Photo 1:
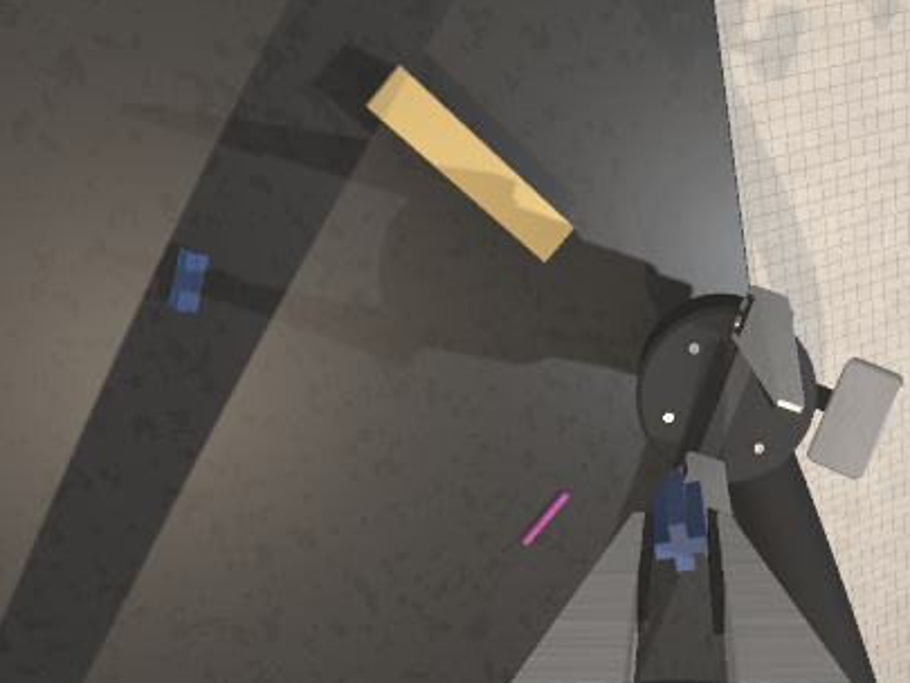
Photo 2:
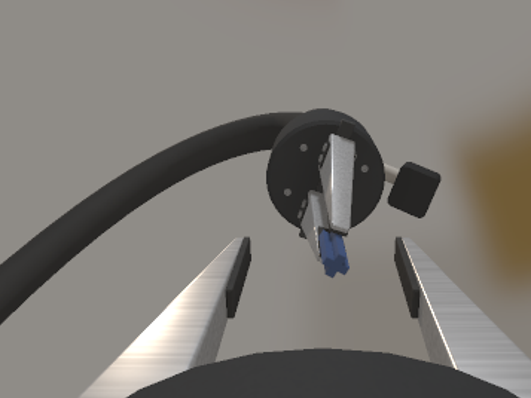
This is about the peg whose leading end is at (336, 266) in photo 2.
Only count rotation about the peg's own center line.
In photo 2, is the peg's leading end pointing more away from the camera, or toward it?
Toward

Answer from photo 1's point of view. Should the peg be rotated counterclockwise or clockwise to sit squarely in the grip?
Clockwise

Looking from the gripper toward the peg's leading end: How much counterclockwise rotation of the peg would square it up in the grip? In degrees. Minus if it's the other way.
-11
